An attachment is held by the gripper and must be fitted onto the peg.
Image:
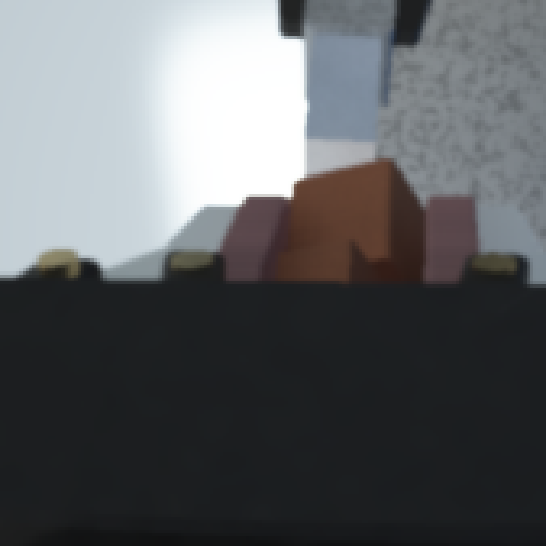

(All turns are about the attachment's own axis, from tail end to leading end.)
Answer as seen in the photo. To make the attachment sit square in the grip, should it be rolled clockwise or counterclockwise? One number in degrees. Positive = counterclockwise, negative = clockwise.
-21
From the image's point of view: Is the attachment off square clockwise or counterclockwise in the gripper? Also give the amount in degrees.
counterclockwise, 21°
